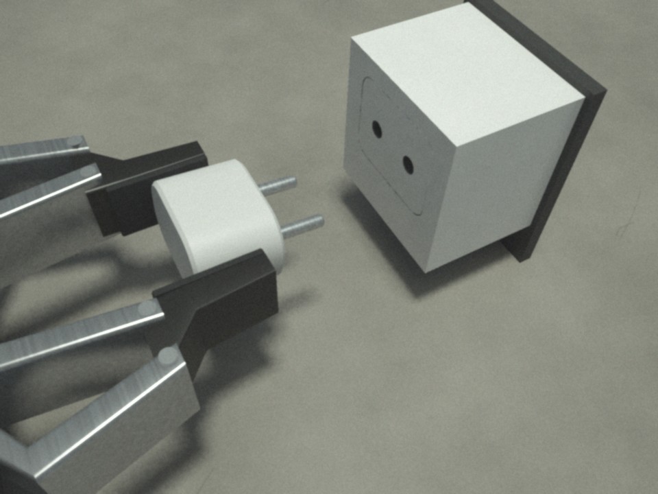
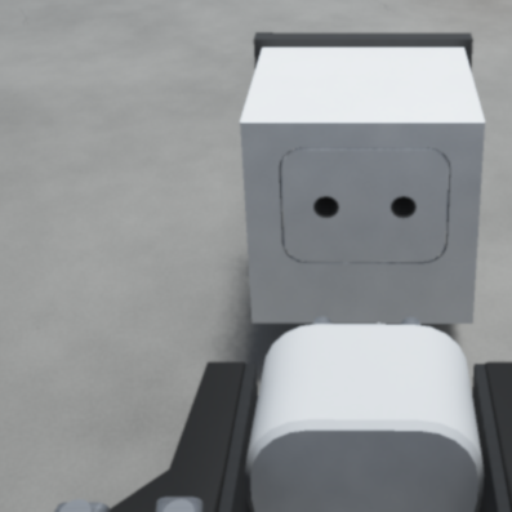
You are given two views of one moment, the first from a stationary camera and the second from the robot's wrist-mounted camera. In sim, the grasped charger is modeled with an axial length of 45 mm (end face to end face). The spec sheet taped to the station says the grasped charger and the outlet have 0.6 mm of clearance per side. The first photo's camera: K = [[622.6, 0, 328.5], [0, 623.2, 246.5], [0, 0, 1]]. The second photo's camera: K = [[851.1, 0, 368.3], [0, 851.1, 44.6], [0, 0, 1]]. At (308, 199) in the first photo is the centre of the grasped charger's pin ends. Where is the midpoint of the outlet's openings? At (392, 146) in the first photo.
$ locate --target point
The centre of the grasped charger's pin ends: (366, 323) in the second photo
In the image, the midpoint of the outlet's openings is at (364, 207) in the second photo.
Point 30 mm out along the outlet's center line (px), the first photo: (310, 177)
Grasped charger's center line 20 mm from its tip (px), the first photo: (250, 217)
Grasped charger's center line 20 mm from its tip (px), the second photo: (365, 387)
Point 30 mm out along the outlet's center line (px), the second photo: (364, 284)
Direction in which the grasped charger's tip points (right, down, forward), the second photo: [0.01, -0.30, 0.95]
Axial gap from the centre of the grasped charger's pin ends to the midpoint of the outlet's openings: 31.2 mm
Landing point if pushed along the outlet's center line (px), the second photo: (366, 239)
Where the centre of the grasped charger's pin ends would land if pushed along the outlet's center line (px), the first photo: (389, 168)

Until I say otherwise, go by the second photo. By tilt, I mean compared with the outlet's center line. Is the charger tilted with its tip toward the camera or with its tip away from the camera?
It's tilted 4.3° with its tip away from the camera.

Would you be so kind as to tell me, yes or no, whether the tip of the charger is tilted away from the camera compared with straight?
Yes

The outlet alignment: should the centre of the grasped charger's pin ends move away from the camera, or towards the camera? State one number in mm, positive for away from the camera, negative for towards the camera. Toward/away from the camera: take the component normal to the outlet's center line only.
-9.4

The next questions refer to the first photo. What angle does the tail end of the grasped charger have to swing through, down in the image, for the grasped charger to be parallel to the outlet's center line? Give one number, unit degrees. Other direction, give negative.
3.1

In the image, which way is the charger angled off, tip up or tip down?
Tip down
